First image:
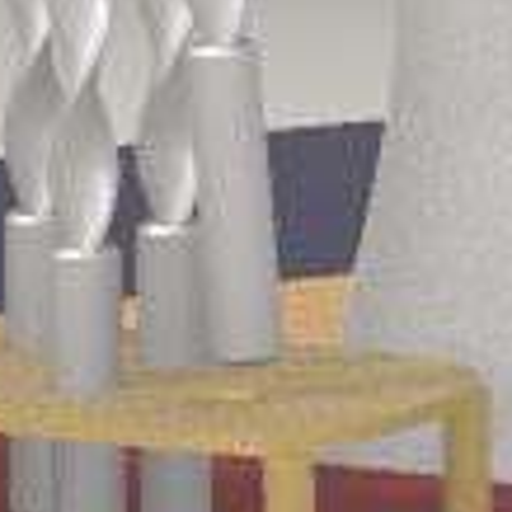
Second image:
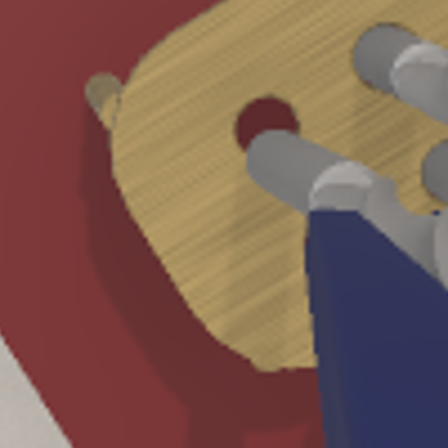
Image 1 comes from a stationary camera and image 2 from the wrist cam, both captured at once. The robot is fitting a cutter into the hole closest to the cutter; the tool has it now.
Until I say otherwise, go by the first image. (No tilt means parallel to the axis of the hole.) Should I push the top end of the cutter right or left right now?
Right

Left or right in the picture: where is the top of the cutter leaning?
Left

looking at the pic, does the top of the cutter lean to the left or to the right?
left

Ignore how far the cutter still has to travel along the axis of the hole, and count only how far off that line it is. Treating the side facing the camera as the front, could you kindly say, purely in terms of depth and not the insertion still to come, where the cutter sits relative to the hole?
Behind it

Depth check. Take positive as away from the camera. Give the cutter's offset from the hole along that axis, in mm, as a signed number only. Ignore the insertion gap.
+1

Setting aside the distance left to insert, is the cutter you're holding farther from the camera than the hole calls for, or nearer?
Farther

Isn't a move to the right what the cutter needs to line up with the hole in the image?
No

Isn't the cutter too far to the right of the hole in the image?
Yes

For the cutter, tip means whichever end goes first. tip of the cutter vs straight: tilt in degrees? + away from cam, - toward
+3°

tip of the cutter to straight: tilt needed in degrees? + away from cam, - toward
-3°

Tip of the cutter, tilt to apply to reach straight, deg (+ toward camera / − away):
3°
